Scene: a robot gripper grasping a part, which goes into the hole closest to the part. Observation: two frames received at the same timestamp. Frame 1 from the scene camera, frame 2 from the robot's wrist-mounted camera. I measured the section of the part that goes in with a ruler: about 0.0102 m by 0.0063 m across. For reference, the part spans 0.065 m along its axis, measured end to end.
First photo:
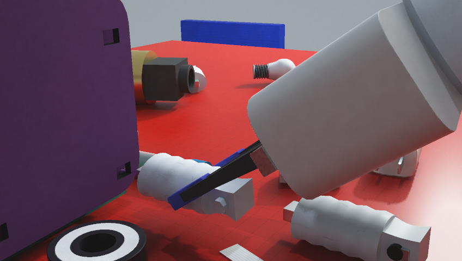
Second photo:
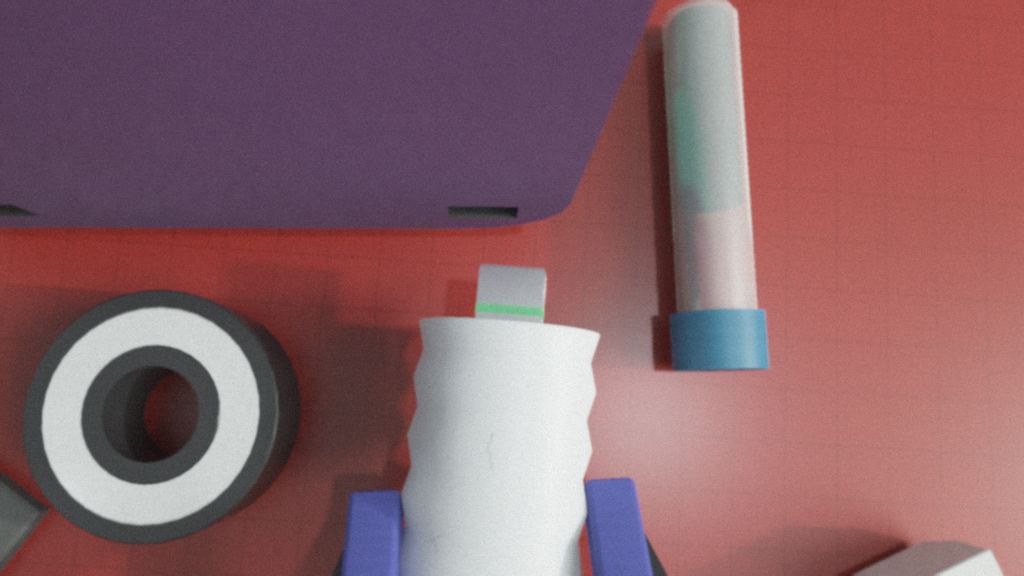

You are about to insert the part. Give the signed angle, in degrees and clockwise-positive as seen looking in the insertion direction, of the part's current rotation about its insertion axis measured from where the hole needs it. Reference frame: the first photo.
-6°
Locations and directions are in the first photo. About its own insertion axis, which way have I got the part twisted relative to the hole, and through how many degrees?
Counterclockwise, through 6 degrees.
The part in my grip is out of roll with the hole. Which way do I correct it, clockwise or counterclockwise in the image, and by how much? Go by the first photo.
Clockwise, by 6°.
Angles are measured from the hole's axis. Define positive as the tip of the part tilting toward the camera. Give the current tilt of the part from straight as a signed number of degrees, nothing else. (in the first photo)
-4
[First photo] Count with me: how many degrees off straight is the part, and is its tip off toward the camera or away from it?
4 degrees, away from the camera.
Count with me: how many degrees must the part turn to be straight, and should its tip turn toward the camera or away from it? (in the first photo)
4 degrees, toward the camera.
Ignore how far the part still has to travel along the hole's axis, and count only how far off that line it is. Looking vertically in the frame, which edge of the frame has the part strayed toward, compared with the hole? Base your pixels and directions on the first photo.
The top edge
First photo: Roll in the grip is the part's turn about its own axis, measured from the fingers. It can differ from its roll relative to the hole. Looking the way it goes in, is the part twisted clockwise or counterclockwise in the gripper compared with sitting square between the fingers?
It's twisted counterclockwise in the gripper.
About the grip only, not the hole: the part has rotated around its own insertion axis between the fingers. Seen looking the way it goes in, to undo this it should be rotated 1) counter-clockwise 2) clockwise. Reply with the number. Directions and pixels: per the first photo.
2
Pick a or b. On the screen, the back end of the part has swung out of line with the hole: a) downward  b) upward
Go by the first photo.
a
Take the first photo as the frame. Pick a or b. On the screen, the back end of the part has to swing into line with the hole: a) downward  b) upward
b
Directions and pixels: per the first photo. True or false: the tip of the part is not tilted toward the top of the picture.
False
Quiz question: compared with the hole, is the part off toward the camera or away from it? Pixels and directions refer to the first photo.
Away from it
